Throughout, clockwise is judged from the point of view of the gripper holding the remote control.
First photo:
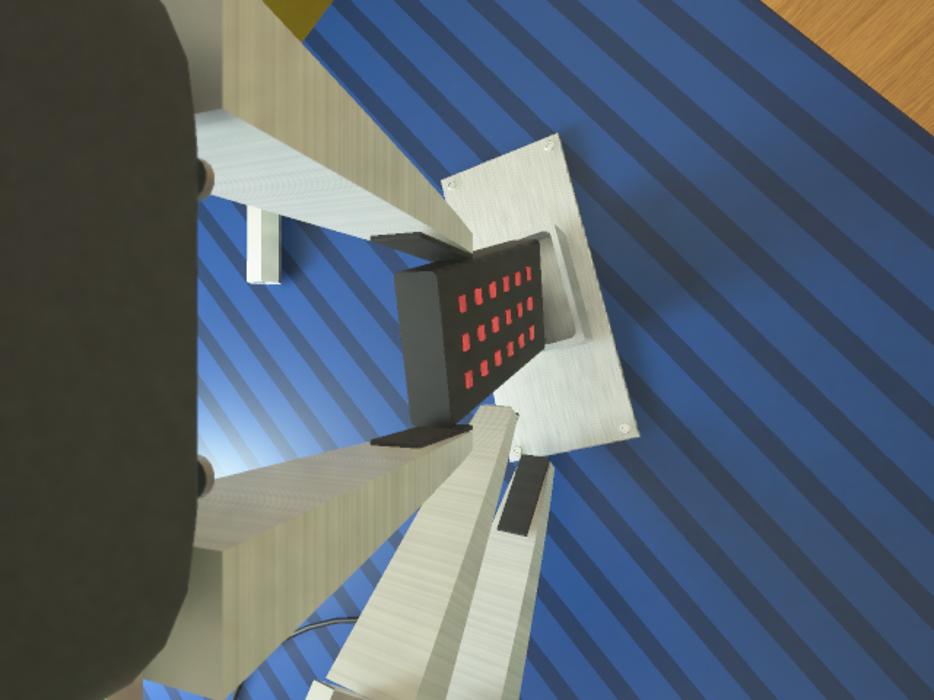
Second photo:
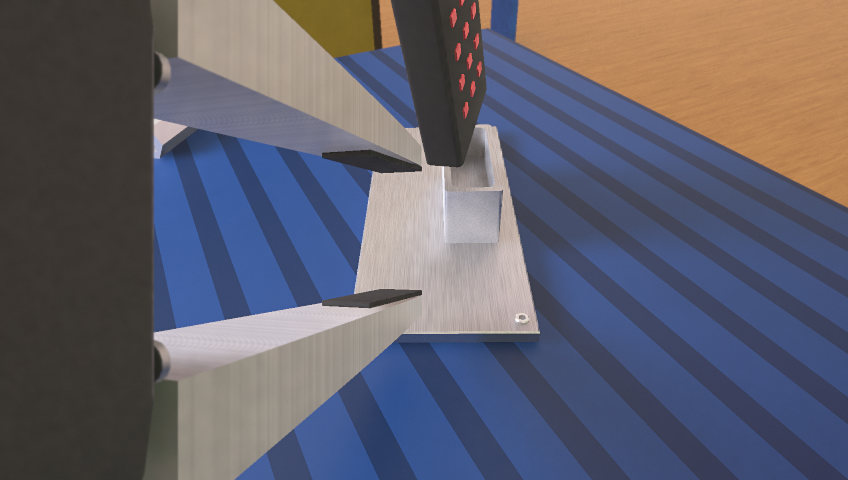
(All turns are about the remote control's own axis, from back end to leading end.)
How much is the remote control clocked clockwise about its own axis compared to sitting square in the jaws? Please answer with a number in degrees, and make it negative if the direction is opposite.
2
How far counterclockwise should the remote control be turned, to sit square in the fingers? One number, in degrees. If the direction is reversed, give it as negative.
2
